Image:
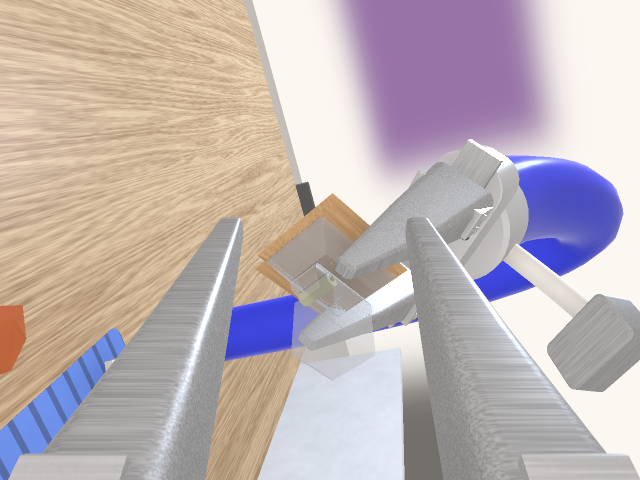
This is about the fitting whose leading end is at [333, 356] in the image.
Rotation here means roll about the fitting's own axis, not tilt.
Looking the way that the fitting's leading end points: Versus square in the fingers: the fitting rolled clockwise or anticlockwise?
Anticlockwise
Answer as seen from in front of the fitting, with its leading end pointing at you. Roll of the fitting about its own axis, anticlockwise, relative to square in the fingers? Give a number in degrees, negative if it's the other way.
-24.4
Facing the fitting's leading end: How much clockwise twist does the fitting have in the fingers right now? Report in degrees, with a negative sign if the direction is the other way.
24.4
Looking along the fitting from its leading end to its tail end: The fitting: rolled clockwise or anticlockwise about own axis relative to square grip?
Clockwise
